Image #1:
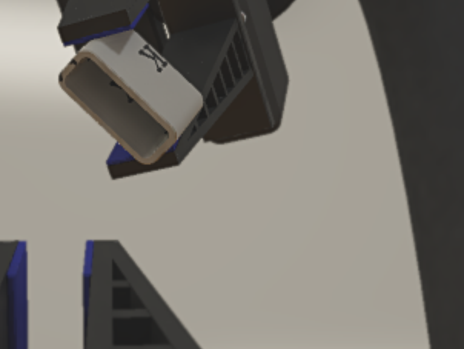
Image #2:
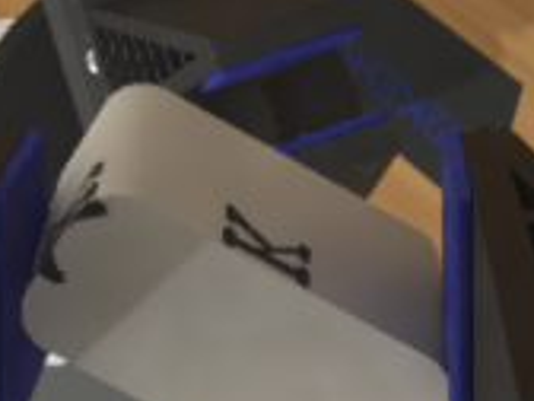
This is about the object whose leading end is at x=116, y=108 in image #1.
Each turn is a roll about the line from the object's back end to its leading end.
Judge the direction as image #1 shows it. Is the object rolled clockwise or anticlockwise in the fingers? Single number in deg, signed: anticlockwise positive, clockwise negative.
+31.7
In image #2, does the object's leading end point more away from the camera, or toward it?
away
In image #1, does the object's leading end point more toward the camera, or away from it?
toward
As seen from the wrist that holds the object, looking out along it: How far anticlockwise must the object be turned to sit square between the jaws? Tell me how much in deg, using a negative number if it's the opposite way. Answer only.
+31.7
